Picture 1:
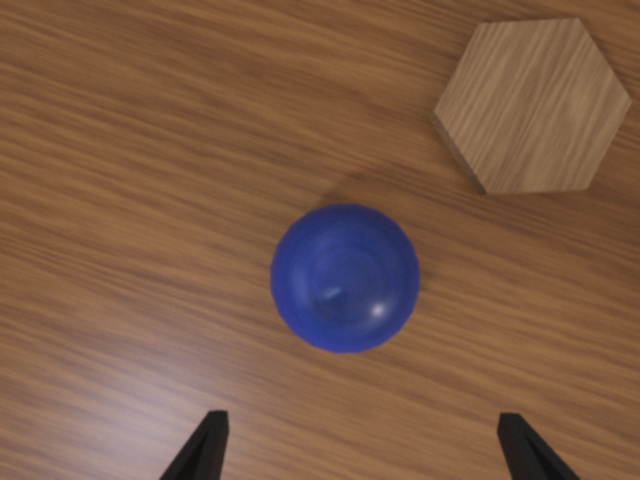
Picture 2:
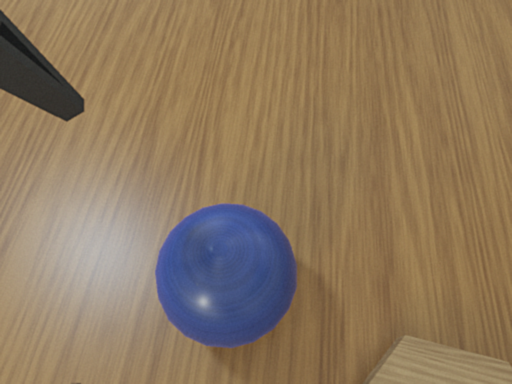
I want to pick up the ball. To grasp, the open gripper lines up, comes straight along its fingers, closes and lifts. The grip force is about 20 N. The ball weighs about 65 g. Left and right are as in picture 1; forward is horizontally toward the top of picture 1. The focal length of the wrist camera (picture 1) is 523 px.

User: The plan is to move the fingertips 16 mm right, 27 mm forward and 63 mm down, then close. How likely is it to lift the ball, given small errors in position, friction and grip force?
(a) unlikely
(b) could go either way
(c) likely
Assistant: a

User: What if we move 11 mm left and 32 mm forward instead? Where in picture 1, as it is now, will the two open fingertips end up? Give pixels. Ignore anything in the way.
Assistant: [185, 296] and [453, 298]

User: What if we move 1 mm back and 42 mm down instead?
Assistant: [251, 381] and [457, 382]

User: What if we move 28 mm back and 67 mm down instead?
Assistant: [260, 433] and [440, 434]

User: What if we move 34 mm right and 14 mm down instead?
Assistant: [355, 403] and [600, 405]

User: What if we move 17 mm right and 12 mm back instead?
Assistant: [294, 465] and [565, 468]

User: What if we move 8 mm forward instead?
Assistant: [228, 390] and [498, 392]

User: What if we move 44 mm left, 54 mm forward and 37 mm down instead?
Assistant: [115, 217] and [326, 218]
